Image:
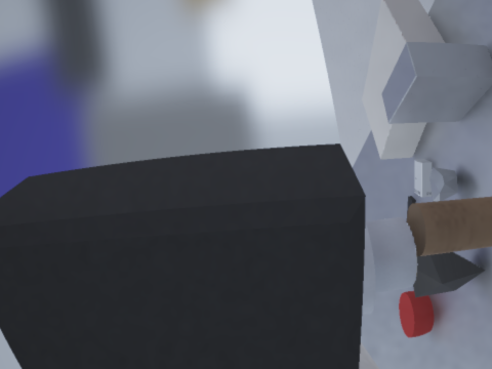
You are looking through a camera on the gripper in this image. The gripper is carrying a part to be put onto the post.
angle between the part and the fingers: 85.0°
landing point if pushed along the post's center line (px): (412, 251)
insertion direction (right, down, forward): [0.99, -0.11, 0.04]
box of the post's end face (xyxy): [406, 203, 426, 256]
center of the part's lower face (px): (405, 252)

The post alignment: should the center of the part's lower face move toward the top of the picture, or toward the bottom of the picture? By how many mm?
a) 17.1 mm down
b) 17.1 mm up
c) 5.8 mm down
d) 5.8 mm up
d
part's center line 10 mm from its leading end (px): (371, 257)
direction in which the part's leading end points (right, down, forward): [0.99, -0.14, 0.02]

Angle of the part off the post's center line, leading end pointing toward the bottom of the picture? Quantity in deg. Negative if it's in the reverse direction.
-1.7

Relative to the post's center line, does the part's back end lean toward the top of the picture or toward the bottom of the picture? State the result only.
down

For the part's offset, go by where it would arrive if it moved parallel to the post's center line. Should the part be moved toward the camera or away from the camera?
toward the camera

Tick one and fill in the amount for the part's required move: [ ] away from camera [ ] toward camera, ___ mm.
Toward camera, 4.8 mm
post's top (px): (415, 229)
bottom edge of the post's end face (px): (418, 256)

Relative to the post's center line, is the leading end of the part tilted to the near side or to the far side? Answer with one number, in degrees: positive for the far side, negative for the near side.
-1.2

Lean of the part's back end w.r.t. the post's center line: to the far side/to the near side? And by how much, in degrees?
far side, 1.2°
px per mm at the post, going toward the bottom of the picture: 3.7
